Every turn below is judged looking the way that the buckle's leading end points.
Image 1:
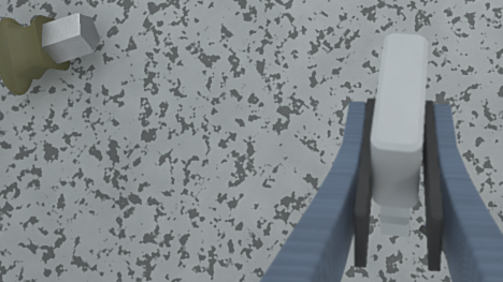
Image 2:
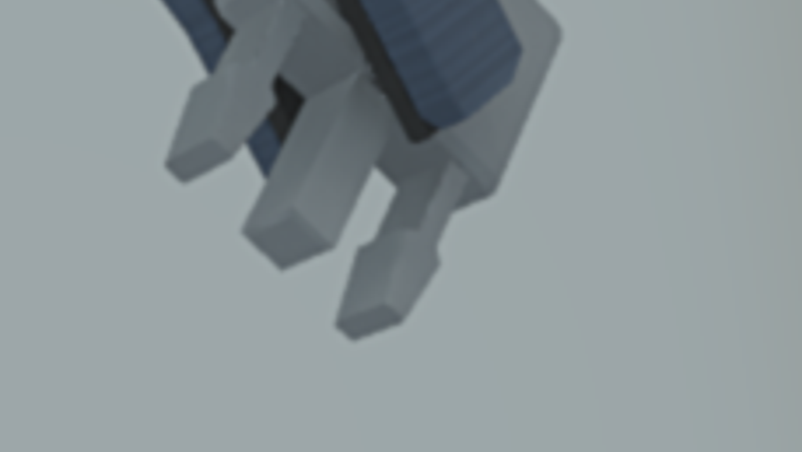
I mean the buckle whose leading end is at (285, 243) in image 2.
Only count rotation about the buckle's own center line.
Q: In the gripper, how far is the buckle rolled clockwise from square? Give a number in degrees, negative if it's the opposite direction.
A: 3.6

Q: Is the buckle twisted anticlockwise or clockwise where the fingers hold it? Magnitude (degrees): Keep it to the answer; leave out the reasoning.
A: 3.6 degrees clockwise
